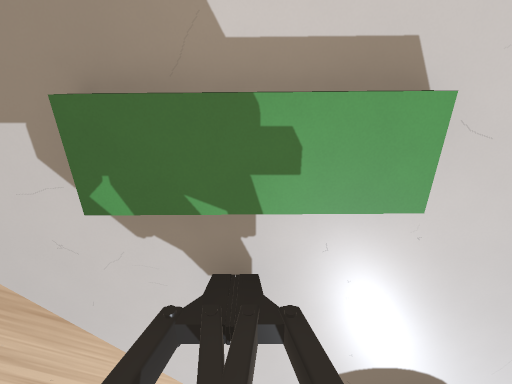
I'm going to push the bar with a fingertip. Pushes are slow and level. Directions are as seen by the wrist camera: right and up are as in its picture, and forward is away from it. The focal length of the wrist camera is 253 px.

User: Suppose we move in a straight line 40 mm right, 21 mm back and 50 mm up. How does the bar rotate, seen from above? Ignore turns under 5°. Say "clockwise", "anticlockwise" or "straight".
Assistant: anticlockwise

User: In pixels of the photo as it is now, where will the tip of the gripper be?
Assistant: (338, 168)

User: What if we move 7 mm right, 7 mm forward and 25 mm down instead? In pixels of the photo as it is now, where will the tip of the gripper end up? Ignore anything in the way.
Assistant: (251, 329)

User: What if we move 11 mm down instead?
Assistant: (235, 307)

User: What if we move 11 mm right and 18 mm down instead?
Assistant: (260, 322)

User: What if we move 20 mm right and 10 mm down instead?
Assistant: (280, 304)
